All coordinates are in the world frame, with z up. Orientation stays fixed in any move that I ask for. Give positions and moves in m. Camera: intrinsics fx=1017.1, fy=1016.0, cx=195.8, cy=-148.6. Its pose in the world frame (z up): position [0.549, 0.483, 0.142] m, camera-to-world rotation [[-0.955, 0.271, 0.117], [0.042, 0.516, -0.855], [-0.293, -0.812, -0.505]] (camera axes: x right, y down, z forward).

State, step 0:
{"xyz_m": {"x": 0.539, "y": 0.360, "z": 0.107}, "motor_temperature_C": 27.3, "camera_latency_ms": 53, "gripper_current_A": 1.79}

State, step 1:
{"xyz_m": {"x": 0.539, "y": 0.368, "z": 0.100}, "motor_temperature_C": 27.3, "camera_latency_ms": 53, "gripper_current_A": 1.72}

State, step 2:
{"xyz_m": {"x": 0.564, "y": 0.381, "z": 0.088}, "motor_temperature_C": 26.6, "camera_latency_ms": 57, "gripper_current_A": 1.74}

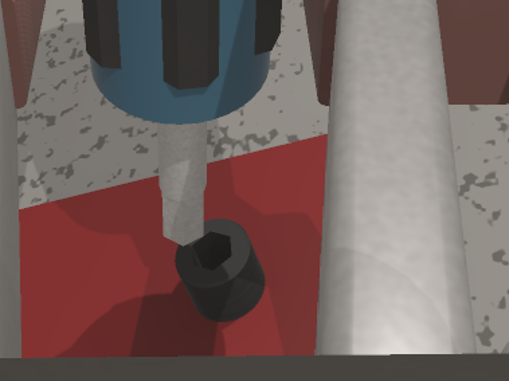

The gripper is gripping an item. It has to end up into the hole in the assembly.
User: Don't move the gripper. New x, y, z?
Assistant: {"x": 0.564, "y": 0.381, "z": 0.088}

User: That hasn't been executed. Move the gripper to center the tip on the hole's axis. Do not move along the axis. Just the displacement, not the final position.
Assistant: {"x": -0.002, "y": -0.001, "z": 0.000}

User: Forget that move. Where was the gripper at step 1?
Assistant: {"x": 0.539, "y": 0.368, "z": 0.100}
